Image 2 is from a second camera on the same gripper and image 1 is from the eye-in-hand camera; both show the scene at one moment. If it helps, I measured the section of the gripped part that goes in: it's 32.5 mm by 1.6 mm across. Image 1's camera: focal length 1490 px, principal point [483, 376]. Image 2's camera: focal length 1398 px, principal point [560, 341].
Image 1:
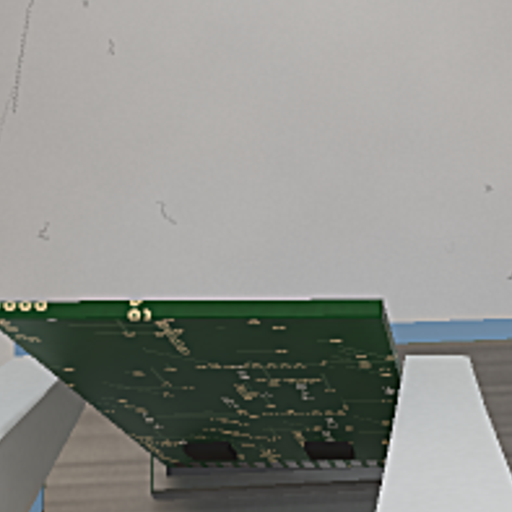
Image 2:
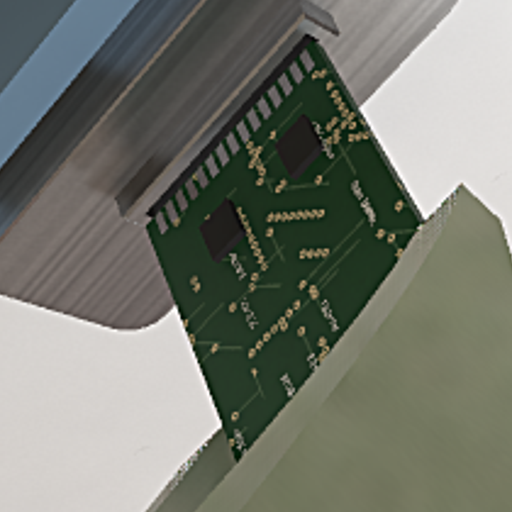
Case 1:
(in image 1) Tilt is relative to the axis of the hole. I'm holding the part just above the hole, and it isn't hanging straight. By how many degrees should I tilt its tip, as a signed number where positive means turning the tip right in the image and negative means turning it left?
-5°
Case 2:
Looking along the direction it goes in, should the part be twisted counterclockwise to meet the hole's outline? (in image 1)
Yes.
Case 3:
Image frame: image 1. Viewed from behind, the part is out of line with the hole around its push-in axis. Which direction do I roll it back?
Counterclockwise
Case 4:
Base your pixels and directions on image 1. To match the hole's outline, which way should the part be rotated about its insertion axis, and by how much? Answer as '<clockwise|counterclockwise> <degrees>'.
counterclockwise 4
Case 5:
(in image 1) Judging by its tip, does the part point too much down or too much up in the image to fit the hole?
up
